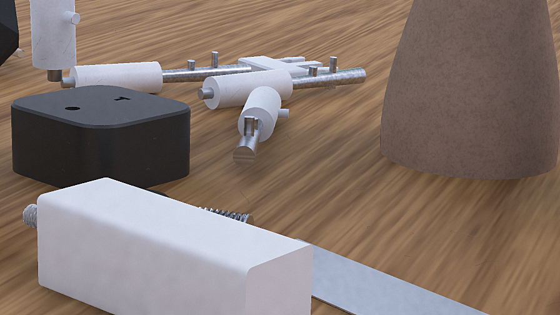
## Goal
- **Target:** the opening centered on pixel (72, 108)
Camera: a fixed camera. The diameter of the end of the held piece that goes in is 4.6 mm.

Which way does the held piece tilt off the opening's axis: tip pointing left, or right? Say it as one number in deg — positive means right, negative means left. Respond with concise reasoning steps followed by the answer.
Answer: Tip at (55, 80)
20 mm back along its center line: (52, 16)
If it were straight, that would be at (54, 15)
The difference has a component of 1.2 px left
At about 3.34 px/mm, that's 1.2 / 3.34 = 0.4 mm
Its upper end leans asin(0.4 / 20) = 1° that way, so its tip points right
Answer: +1
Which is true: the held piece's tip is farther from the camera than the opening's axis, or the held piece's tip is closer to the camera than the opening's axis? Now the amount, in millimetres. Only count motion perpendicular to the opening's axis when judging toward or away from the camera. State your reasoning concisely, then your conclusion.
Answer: Tip at (55, 80), opening at (72, 108)
Gap along the axis ≈ 10.4 mm
Pushed straight in, it lands at (55, 112)
Its miss has a component of 4.1 px closer to the camera
Scale that way ≈ 0.75 px/mm
Offset = 4.1 / 0.75 = 5.5 mm
Answer: 5.5 mm closer
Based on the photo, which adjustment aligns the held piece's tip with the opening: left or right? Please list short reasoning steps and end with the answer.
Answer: Tip at (55, 80), opening at (72, 108)
Gap along the axis ≈ 10.4 mm
Pushed straight in, it lands at (55, 112)
Its miss has a component of 16.9 px left
Scale that way ≈ 3.23 px/mm
Offset = 16.9 / 3.23 = 5.2 mm
Answer: right
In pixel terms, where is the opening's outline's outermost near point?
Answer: (72, 110)
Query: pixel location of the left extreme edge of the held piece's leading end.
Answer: (47, 80)
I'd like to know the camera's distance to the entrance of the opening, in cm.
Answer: 37.4 cm
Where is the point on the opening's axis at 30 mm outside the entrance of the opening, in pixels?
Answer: (71, 14)
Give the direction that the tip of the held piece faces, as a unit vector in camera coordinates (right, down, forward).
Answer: [-0.03, 0.94, 0.34]
